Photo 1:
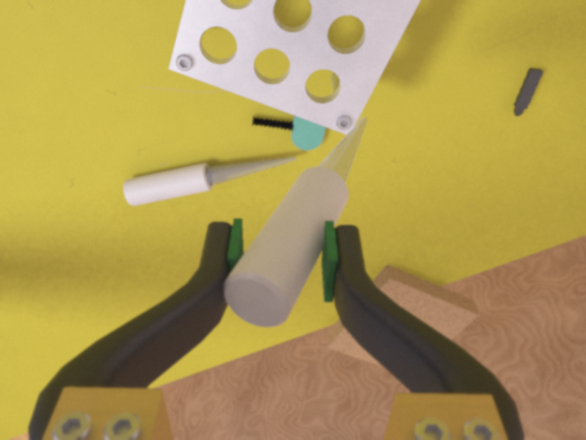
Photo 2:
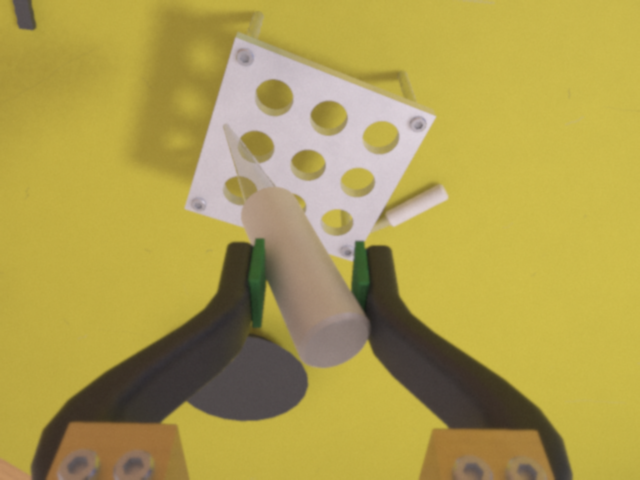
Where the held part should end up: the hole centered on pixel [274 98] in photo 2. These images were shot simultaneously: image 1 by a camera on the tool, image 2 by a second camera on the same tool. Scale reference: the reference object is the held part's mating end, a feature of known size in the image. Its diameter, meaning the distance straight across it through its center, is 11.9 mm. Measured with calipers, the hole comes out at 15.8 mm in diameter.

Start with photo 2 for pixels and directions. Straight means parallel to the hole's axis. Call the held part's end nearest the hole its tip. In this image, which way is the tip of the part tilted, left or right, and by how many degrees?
Left, 20.1 degrees
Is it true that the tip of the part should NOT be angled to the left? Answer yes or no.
yes
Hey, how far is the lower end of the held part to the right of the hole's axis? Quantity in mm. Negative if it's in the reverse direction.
-15.0
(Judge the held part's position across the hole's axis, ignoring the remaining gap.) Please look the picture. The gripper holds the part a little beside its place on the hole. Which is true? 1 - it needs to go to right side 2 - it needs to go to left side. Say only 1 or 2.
1
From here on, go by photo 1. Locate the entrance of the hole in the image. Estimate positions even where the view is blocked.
(323, 86)
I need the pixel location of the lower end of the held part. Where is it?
(364, 119)
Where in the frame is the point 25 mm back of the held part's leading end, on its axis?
(347, 147)
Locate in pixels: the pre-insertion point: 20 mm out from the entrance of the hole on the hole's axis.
(325, 106)
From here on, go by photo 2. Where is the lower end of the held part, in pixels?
(226, 126)
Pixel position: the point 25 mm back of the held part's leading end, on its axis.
(243, 160)
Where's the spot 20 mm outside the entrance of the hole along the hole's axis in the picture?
(270, 119)
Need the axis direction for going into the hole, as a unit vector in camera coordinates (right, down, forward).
[0.00, -0.61, 0.79]
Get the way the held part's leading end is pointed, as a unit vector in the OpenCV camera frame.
[-0.35, -0.60, 0.72]
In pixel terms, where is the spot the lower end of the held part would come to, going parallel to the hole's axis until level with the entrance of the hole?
(236, 94)
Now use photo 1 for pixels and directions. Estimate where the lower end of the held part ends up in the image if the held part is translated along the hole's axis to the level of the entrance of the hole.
(357, 90)
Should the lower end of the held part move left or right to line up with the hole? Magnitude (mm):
14.4 mm left
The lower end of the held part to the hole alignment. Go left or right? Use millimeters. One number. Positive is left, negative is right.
14.4
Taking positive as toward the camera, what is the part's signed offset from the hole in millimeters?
-5.1 mm
